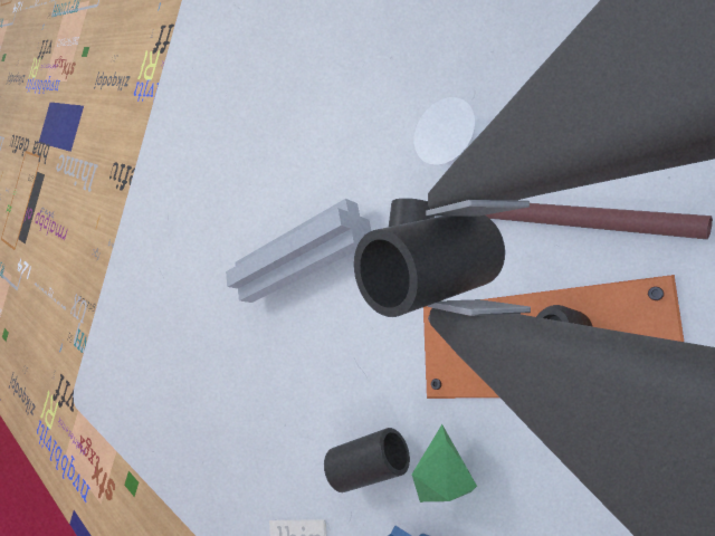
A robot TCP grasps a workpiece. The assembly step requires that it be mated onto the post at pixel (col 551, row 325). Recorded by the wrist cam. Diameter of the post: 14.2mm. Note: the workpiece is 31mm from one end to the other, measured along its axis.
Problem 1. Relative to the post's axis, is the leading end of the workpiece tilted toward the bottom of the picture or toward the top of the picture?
Up

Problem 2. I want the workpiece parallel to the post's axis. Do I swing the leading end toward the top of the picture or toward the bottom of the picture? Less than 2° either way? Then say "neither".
Down

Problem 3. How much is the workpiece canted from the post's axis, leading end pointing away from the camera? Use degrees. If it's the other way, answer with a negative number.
-3

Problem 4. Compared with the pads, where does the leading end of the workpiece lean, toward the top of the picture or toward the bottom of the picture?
Up

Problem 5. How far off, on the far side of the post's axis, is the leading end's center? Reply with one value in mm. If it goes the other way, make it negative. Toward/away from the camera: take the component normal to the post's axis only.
5.3

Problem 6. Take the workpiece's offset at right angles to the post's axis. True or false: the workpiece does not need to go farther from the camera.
True

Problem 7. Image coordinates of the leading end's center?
(472, 248)

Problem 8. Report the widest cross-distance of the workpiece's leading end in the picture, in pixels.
76 px

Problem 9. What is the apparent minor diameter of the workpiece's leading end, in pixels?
62 px

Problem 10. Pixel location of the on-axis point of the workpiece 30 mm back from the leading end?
(387, 272)

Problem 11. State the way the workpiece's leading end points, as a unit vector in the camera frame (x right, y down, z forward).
[0.74, -0.19, 0.64]

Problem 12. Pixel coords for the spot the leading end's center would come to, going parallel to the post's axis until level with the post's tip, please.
(549, 280)

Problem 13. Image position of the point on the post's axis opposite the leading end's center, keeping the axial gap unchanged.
(473, 306)

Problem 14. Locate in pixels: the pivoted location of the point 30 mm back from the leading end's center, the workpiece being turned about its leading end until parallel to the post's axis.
(403, 219)

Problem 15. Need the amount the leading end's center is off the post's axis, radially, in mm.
14.3 mm
